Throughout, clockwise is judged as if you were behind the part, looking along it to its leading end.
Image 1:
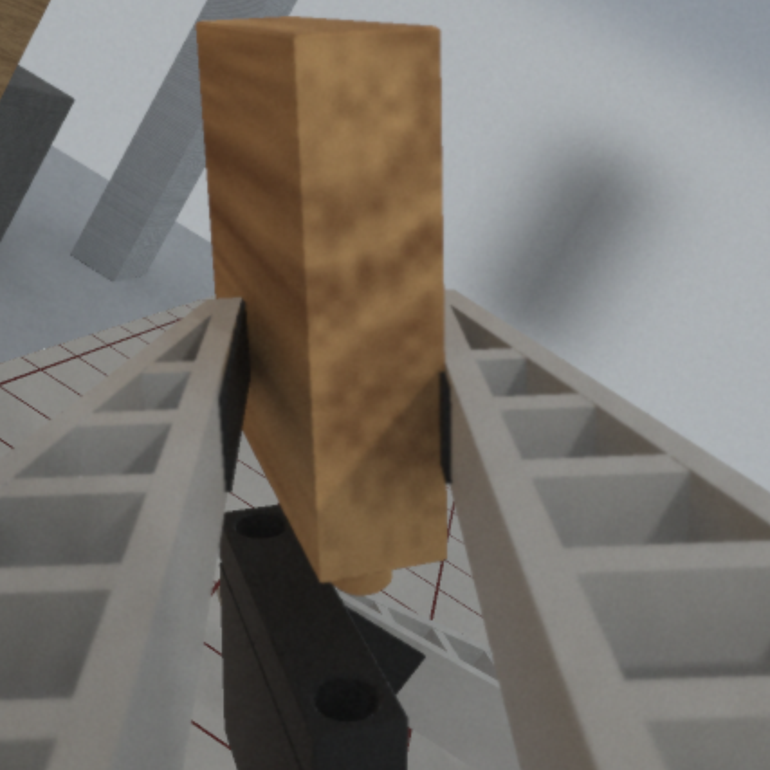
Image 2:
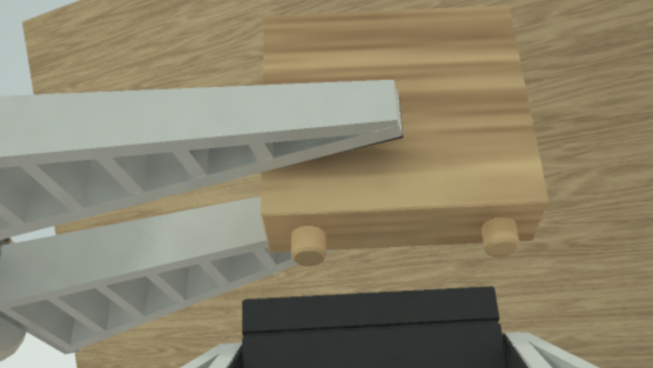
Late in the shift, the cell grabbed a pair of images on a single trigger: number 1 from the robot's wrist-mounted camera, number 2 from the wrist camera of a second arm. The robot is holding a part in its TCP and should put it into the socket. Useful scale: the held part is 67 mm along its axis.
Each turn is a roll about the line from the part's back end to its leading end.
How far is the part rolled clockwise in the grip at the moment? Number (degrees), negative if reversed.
-15
